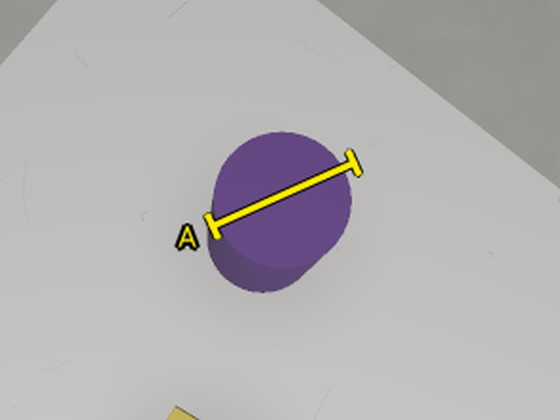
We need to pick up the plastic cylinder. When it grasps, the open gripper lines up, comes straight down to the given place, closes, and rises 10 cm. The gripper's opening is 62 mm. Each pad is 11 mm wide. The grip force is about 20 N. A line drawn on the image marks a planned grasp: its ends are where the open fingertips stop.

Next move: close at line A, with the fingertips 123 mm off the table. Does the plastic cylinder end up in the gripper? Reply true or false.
false
